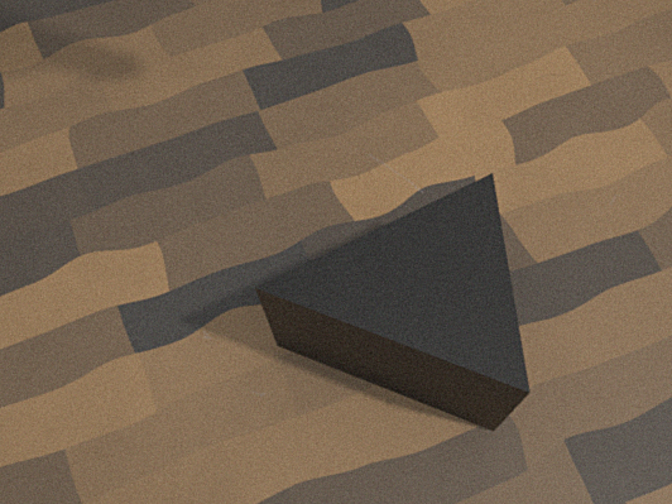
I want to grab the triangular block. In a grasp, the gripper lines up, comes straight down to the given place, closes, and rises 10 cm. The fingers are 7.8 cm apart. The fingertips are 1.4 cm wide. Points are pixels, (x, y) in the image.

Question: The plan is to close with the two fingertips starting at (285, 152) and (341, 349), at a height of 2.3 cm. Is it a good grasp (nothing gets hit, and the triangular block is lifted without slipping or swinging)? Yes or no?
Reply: No
